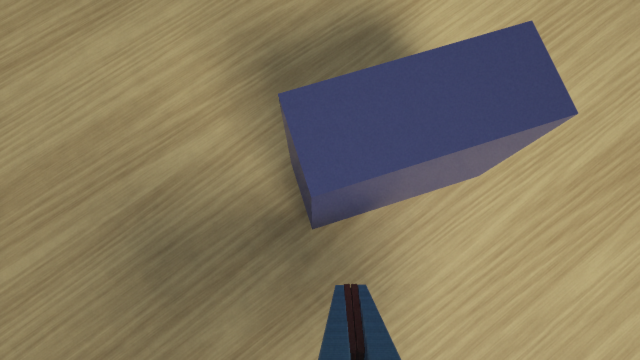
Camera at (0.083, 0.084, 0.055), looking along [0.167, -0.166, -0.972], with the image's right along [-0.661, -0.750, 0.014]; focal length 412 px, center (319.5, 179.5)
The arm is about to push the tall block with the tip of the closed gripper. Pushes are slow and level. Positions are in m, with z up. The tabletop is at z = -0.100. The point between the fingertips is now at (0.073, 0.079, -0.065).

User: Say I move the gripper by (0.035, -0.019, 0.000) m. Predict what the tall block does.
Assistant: It slides, and turns clockwise by about 20° (seen from above).

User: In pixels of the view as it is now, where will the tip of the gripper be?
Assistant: (318, 163)

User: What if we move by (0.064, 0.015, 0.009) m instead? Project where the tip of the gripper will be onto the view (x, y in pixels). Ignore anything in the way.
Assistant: (158, 155)

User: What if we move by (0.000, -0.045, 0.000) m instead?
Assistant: (460, 192)
